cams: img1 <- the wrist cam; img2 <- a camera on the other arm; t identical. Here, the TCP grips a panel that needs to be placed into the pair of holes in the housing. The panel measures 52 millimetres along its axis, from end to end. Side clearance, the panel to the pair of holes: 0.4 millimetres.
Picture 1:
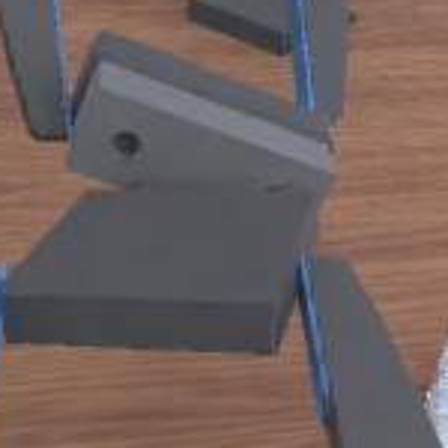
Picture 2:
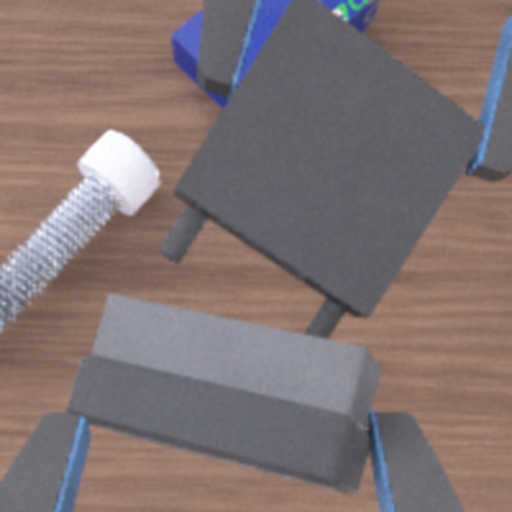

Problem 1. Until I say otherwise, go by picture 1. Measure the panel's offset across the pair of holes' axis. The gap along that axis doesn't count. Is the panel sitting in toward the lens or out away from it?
out
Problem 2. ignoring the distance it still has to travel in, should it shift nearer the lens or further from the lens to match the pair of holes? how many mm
nearer the lens, 1.3 mm
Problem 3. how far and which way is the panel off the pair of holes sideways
2.4 mm right
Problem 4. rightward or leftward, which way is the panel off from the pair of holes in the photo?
rightward
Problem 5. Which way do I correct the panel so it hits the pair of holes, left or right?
left
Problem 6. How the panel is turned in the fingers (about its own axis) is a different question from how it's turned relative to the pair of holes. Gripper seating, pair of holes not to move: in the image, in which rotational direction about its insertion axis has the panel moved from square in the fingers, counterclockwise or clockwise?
Counterclockwise
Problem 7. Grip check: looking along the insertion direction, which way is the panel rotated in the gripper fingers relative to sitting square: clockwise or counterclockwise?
Counterclockwise
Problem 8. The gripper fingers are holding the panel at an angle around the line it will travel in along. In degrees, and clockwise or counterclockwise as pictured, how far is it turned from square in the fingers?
5.6 degrees, counterclockwise
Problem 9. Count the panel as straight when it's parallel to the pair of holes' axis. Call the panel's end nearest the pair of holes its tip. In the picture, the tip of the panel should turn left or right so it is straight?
left
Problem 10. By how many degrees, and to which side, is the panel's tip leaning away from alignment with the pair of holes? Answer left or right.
15.7 degrees, right
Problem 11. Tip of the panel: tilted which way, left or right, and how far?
15.7° to the right
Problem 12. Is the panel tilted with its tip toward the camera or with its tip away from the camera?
It's tilted 9.9° with its tip away from the camera.
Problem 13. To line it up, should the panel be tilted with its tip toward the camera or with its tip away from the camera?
Tilt it 9.9° with its tip toward the camera.
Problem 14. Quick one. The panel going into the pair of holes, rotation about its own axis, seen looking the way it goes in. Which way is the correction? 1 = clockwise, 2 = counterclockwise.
1
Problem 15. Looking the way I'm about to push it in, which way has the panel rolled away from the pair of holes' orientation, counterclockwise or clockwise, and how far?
Counterclockwise, 30.4°.
